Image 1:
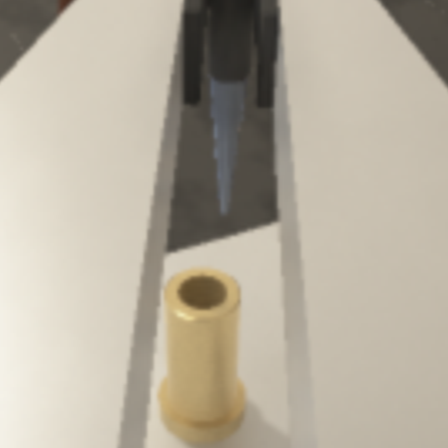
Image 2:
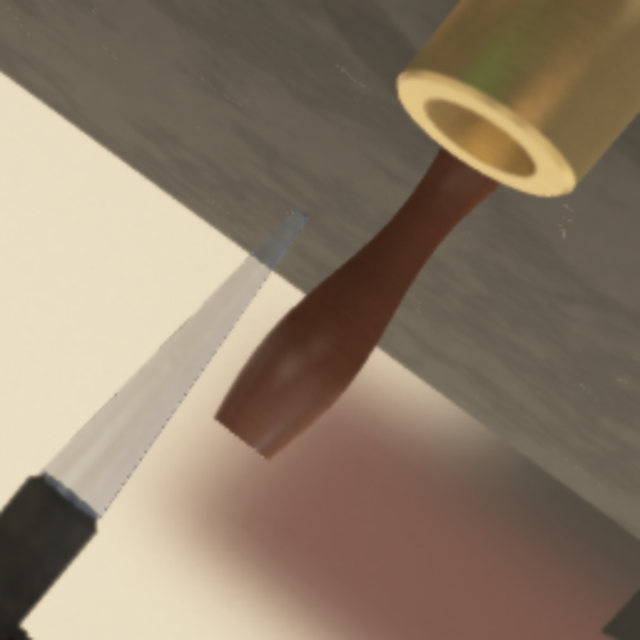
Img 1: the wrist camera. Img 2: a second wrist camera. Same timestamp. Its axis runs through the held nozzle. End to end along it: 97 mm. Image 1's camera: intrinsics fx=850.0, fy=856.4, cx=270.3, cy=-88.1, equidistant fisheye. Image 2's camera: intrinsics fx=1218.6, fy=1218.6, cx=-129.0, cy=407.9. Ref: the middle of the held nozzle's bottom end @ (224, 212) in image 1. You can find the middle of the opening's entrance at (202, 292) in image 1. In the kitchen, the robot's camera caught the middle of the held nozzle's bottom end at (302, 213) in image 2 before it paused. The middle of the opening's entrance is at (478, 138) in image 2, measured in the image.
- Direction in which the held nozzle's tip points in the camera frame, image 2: [0.61, -0.78, -0.16]
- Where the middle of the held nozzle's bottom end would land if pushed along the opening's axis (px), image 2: (377, 121)
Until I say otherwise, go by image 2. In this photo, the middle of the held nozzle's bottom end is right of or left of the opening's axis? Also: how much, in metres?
0.0067 m left
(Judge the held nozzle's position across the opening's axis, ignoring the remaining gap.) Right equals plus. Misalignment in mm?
-6.7 mm
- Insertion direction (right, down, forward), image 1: [-0.05, 0.94, 0.34]
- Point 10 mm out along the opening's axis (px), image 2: (385, 249)
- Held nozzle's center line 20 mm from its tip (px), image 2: (147, 401)
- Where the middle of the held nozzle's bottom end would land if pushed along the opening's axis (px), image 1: (223, 248)
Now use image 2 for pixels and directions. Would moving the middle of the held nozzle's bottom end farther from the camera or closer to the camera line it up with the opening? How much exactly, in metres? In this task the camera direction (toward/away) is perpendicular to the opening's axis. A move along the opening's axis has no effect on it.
0.0113 m closer
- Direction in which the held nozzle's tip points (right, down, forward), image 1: [-0.05, 0.94, 0.32]
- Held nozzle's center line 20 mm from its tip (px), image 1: (227, 125)
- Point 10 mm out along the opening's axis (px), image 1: (202, 253)
